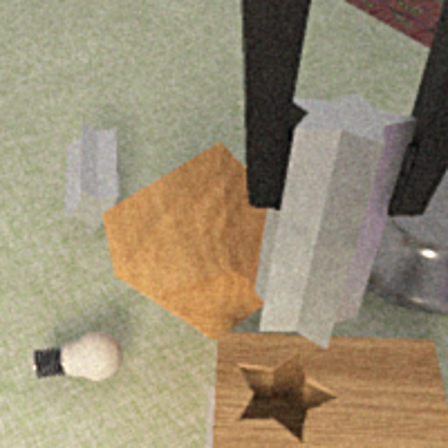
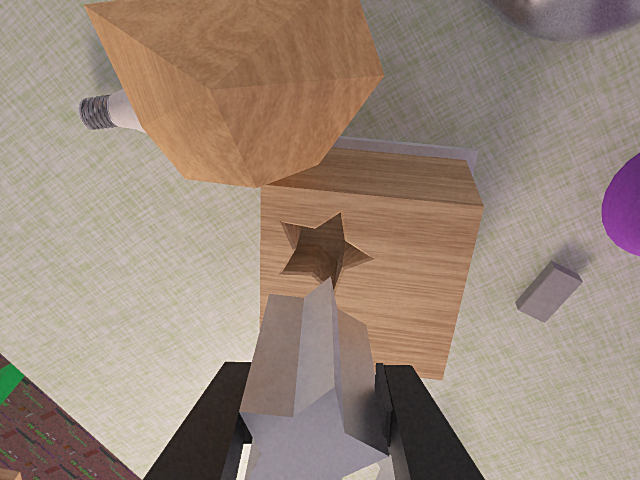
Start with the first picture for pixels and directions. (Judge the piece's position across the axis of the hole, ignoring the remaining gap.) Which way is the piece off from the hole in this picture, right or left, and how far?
Right, 1.5 mm
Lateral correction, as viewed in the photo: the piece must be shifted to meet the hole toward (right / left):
Left
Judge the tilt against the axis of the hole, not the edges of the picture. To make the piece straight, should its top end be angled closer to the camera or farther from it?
It should be angled closer to the camera.
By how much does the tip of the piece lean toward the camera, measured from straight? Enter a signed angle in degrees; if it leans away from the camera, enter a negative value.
13°
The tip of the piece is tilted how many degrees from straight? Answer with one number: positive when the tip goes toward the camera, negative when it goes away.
+13°
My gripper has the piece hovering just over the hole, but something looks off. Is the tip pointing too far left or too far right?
Too far left.
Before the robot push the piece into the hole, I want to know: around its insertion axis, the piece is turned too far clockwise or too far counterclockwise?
Too far counterclockwise
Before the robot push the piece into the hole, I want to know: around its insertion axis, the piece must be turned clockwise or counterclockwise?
Clockwise
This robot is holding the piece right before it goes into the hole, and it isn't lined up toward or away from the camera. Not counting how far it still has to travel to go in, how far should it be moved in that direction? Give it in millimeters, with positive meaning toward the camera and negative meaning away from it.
+1.2 mm
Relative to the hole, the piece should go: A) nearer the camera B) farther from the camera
A
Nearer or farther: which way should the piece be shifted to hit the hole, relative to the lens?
Nearer
